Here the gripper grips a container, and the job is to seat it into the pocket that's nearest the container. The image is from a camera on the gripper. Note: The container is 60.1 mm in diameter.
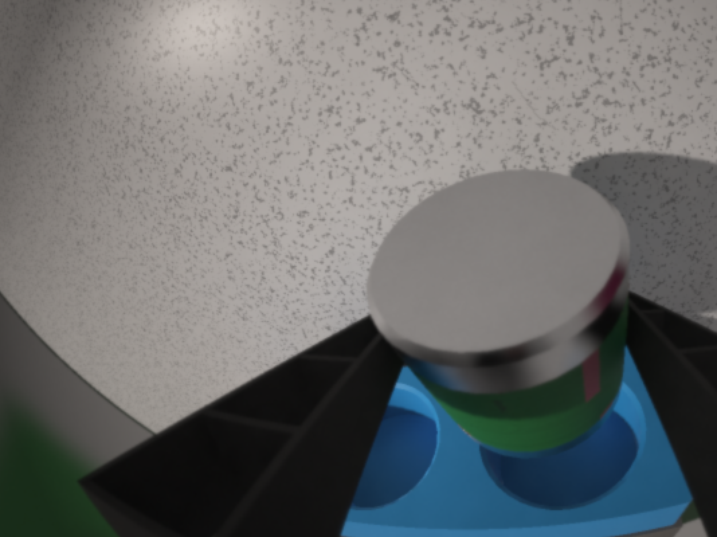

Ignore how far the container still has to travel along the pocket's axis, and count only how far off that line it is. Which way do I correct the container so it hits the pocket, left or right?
right
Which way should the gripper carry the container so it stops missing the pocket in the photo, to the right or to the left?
It should carry it to the right.
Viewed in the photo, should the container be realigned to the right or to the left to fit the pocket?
Right
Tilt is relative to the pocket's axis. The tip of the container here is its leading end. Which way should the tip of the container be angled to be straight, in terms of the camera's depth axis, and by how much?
Toward the camera, 7°
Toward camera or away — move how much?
6 mm toward the camera.
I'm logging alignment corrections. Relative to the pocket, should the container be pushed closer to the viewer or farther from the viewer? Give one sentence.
It should be pushed closer to the viewer.
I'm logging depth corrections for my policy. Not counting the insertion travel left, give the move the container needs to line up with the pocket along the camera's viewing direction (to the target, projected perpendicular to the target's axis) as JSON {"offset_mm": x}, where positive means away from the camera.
{"offset_mm": -6}
